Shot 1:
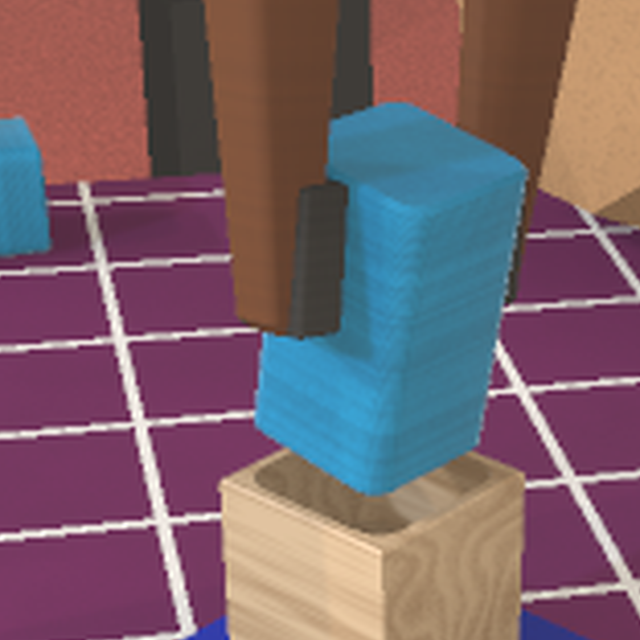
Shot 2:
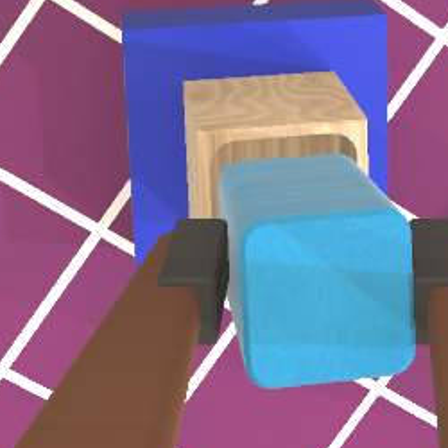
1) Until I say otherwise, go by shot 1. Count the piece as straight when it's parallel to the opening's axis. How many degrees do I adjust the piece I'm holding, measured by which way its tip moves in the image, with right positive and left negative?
7°
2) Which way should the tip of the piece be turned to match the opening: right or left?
Right
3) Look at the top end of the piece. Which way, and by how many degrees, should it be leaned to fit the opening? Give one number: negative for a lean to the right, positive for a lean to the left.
+7°
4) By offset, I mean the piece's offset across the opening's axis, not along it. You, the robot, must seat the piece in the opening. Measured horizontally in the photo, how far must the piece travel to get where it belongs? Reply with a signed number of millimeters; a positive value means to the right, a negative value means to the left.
+0.7 mm
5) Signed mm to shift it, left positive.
-0.7 mm
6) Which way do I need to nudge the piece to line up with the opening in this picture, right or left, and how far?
Right, 0.7 mm
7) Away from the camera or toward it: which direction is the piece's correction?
Toward the camera.
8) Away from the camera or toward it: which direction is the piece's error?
Away from the camera.
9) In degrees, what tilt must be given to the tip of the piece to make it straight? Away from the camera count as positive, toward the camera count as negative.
-5°
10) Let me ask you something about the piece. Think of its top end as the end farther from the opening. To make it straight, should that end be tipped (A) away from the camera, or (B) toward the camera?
A
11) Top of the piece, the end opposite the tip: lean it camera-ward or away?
Away
